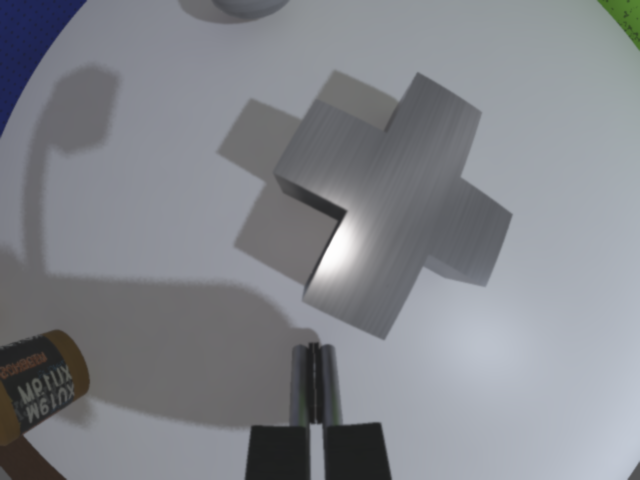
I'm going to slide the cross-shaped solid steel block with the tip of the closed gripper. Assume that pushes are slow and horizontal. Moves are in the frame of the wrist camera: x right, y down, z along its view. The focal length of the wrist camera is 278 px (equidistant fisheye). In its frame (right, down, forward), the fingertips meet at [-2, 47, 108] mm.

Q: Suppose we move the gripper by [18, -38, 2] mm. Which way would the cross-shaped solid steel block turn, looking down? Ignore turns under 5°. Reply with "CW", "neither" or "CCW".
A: neither

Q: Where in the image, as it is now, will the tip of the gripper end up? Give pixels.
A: [359, 261]

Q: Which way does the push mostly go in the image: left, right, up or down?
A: up

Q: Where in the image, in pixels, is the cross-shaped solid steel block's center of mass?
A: [394, 200]

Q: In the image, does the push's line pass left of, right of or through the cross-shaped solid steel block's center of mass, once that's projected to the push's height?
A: Through it
